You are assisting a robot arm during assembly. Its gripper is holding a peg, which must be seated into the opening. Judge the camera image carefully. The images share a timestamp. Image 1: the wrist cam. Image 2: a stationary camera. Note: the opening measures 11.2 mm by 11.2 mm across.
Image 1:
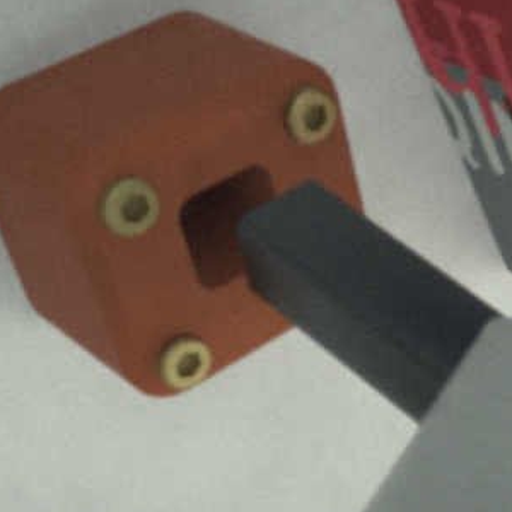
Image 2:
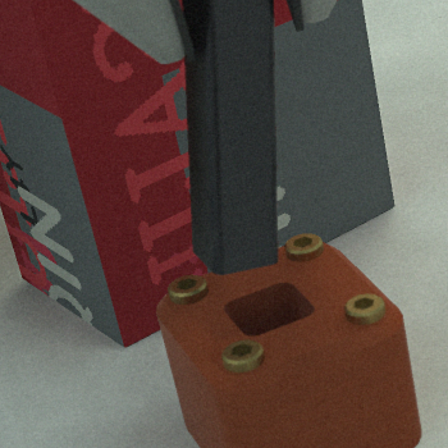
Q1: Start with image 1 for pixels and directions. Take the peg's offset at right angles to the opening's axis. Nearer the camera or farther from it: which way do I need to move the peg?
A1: Farther from it.

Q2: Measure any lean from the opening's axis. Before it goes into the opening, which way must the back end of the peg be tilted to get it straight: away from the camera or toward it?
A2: The back end must be tilted 8.3° toward the camera.

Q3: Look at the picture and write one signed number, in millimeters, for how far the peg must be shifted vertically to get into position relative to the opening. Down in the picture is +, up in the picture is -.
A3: +1.7 mm

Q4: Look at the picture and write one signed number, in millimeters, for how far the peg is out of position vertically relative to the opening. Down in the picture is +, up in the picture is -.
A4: -1.7 mm

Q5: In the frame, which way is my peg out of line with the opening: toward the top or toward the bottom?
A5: top

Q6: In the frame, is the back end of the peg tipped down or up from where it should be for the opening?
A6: down

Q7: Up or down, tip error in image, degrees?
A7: Up 5.8°
